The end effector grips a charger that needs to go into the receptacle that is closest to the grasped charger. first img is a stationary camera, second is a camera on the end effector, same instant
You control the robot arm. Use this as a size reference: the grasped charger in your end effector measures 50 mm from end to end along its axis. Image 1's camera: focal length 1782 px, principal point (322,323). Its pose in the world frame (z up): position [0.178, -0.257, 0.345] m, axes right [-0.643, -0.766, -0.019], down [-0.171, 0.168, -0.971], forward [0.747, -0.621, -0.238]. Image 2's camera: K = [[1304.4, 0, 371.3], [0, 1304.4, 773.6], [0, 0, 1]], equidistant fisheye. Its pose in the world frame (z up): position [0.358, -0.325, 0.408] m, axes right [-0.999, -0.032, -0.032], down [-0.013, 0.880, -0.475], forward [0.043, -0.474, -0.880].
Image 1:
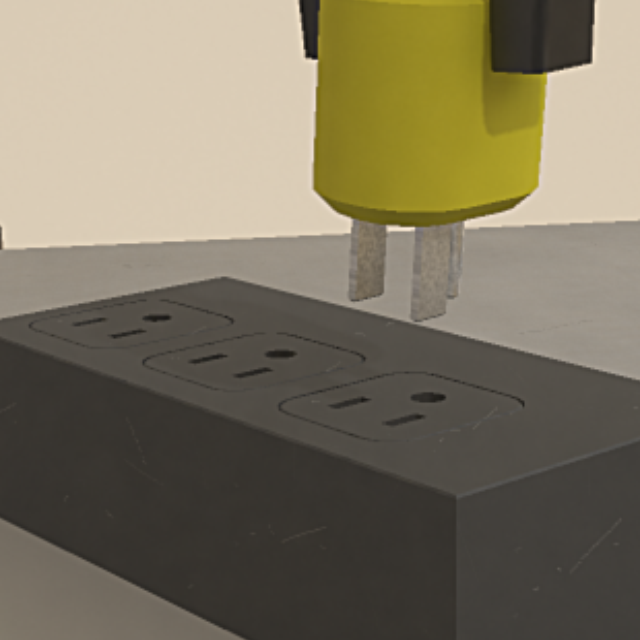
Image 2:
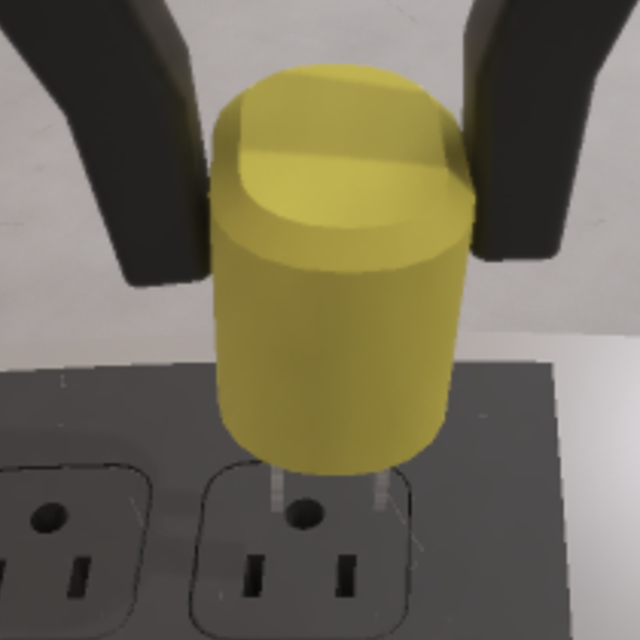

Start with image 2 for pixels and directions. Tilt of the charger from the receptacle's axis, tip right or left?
Left

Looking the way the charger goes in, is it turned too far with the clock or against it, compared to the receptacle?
Against it
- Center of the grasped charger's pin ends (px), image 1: (419,302)
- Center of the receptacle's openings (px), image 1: (400,404)
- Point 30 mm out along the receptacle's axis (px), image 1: (399,215)
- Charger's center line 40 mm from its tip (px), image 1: (435,39)
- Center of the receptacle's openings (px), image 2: (302,546)
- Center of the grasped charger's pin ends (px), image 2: (325,463)
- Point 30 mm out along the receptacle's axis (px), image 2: (283,394)
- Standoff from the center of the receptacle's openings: 17.3 mm
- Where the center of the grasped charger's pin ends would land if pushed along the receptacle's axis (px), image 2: (333,546)
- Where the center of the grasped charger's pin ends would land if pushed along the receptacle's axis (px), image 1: (419,410)
